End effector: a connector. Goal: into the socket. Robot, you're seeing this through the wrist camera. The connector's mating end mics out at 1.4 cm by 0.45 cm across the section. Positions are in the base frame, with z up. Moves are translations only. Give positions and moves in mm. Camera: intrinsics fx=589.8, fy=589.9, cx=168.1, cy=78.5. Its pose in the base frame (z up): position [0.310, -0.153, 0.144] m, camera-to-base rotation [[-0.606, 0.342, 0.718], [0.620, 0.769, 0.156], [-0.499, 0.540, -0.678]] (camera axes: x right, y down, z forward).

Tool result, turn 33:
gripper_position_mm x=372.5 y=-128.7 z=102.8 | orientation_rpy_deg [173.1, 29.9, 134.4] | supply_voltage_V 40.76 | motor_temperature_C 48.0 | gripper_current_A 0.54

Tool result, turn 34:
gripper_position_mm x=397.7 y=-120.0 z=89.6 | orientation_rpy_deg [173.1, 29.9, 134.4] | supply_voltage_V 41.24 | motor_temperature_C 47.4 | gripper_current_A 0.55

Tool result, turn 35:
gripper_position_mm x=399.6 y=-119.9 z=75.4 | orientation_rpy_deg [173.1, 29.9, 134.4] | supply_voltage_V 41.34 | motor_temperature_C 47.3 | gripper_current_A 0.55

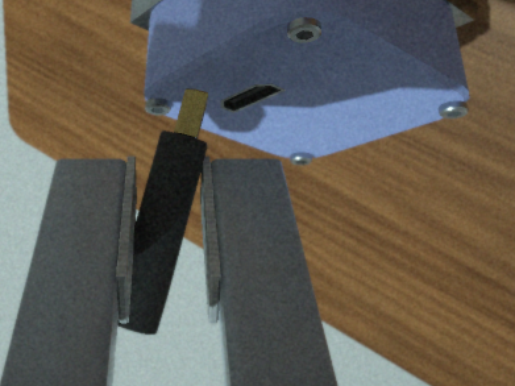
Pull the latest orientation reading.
[173.1, 29.9, 134.4]

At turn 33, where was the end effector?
x=372.5 y=-128.7 z=102.8

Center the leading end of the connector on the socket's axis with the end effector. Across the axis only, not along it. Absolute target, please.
x=401.4 y=-106.9 z=66.2
